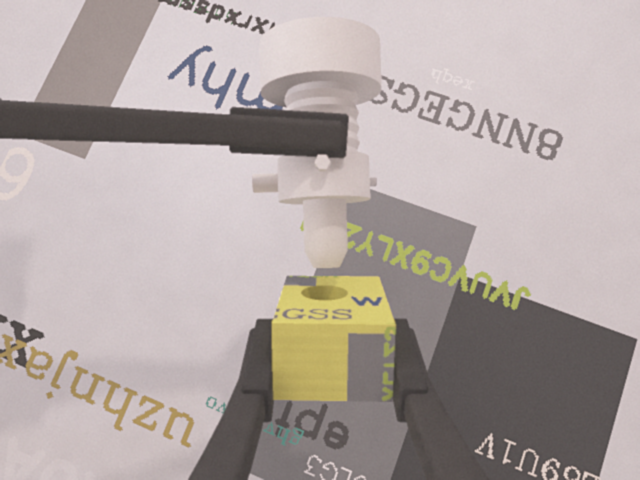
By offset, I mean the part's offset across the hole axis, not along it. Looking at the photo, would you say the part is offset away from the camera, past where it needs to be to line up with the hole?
Yes
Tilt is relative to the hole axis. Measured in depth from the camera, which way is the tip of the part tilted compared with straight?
Toward the camera
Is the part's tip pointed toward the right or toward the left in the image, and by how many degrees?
Toward the right, 2°
